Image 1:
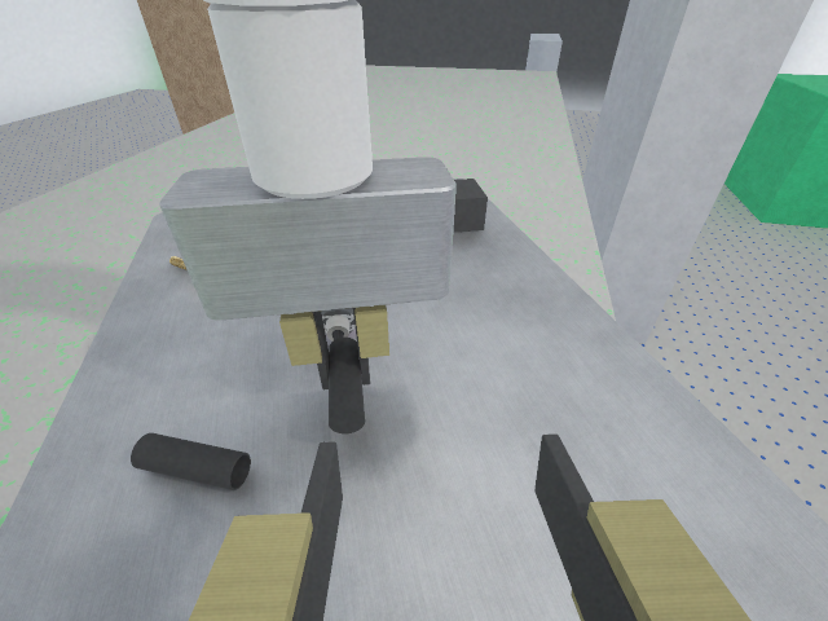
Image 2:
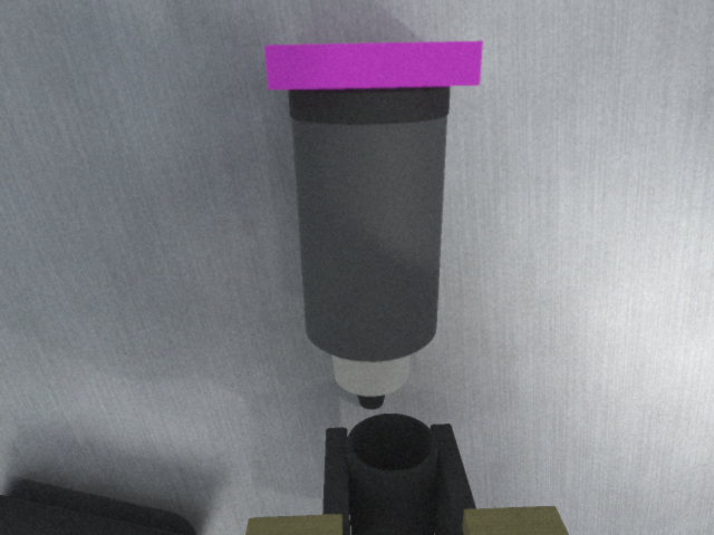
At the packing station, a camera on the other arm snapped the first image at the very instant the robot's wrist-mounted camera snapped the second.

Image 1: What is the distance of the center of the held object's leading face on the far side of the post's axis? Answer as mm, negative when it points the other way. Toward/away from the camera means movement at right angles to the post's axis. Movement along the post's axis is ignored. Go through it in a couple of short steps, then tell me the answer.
Image 1: leading end at (344, 348), post at (338, 341)
Image 2: leading end at (391, 441), post at (371, 402)
Let g be the gap along the axis, d the offset away from image 1's camera, and s the offset to the right in image 1
s ≈ 3.4 mm
In image 1 it looks 3.8 mm out along the axis: 0.68 g + 0.73 d - 0.01 s = 3.8
In image 2 it looks 7.0 mm out along the axis: 0.79 g - 0.61 d - 0.1 s = 7.0
Solving: g = 7.8 mm, d = -2.0 mm
=> -2.0

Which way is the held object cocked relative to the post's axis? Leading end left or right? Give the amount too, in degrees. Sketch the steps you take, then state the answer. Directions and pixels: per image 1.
Leading end at (344, 348)
50 mm back along its center line: (346, 419)
If it were straight, that would be at (345, 421)
The difference has a component of 1.2 px right
At about 2.16 px/mm, that's 1.2 / 2.16 = 0.6 mm
Its back end leans asin(0.6 / 50) = 1° that way, so its leading end points left
=> 1° left

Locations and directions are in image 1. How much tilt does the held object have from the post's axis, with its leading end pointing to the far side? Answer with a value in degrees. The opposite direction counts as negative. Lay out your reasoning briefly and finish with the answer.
Leading end at (344, 348)
50 mm back along its center line: (346, 419)
If it were straight, that would be at (345, 421)
The difference has a component of 2.0 px to the near side
At about 1.31 px/mm, that's 2.0 / 1.31 = 1.5 mm
Its back end leans asin(1.5 / 50) = 2° that way, so its leading end points to the far side
=> +2

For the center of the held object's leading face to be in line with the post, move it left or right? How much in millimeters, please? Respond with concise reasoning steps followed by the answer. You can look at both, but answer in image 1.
Leading end at (344, 348), post at (338, 341)
Gap along the axis ≈ 7.8 mm
Pushed straight on, it lands at (344, 338)
Its miss has a component of 6.0 px right
Scale that way ≈ 1.75 px/mm
Offset = 6.0 / 1.75 = 3.4 mm
=> 3.4 mm left
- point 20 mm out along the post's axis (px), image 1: (338, 366)
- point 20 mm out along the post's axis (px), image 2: (372, 484)
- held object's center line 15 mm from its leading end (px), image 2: (392, 502)
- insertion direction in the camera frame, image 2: [-0.02, -0.92, -0.39]
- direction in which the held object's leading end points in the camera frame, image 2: [-0.03, -0.93, -0.36]
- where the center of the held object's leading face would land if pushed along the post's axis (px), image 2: (392, 406)

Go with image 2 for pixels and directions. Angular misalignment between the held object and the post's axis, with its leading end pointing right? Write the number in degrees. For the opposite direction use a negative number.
-1

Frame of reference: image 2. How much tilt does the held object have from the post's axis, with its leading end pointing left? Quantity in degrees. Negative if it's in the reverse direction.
+1
